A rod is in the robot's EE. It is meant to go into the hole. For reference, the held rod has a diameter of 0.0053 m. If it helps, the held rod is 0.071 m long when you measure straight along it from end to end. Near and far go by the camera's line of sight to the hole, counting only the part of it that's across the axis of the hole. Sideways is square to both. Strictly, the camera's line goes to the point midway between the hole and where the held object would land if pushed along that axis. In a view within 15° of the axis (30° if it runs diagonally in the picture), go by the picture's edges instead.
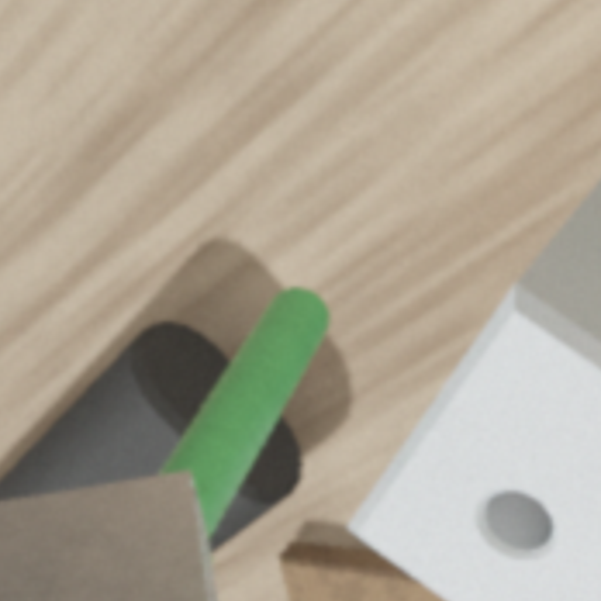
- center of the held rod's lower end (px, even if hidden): (301,312)
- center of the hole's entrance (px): (516,524)
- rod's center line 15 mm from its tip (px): (247,402)
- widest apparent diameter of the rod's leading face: 49 px
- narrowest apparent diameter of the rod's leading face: 43 px
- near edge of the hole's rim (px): (536,504)
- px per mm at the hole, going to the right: 11.8
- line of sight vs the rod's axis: 31 degrees
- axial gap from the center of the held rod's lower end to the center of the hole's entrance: 0.6 mm
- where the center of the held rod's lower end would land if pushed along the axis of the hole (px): (304,309)
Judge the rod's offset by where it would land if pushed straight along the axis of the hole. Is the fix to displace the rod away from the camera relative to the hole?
Yes
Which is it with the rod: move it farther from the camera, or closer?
Move it farther from the camera, 4.0 mm.
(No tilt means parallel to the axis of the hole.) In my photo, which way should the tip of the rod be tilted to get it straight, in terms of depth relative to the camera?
Toward the camera
